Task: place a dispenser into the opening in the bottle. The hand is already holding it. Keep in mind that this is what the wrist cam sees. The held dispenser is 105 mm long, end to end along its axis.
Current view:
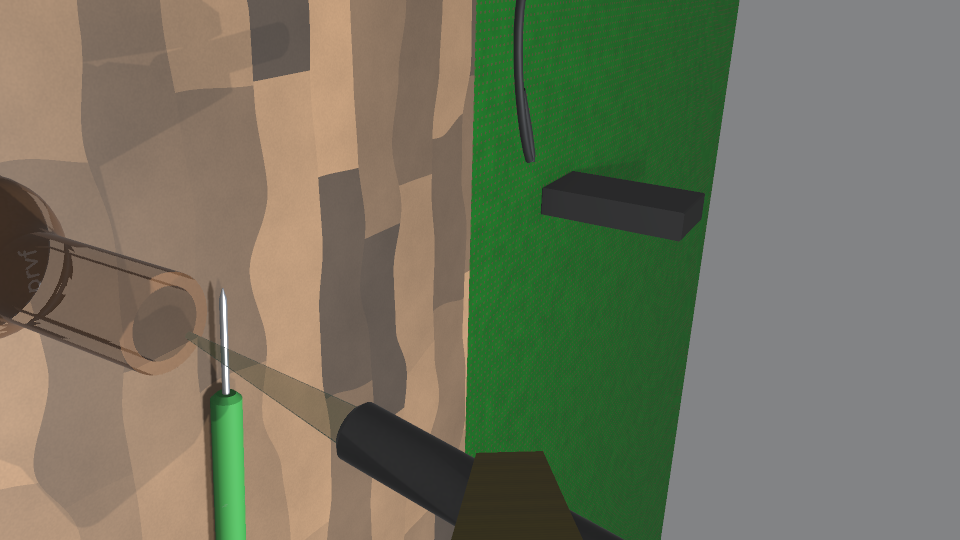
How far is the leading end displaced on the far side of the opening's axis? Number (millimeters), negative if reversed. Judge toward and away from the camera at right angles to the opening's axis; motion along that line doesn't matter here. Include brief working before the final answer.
Leading end at (188, 335), opening at (165, 323)
Gap along the axis ≈ 6.6 mm
Pushed straight in, it lands at (161, 325)
Its miss has a component of 3.6 px towards the camera
Scale that way ≈ 4.41 px/mm
Offset = 3.6 / 4.41 = 0.8 mm
Answer: -0.8

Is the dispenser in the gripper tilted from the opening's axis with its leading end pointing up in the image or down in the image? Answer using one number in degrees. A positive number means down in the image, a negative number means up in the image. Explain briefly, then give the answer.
Leading end at (188, 335)
50 mm back along its center line: (434, 474)
If it were straight, that would be at (440, 422)
The difference has a component of 52.2 px down in the image
At about 7.19 px/mm, that's 52.2 / 7.19 = 7.3 mm
Its back end leans asin(7.3 / 50) = 8° that way, so its leading end points up in the image
Answer: -8

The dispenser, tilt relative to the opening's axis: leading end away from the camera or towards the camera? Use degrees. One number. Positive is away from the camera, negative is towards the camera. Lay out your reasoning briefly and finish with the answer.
If it were straight, the dispenser would be seen about 46° from end-on
It's seen about 52° from end-on
Its back end leans 52 - 46 = 6° away from the camera, so its leading end points towards the camera
Answer: -6
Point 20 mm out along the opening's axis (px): (251, 353)
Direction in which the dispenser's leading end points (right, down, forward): [-0.85, -0.37, 0.37]
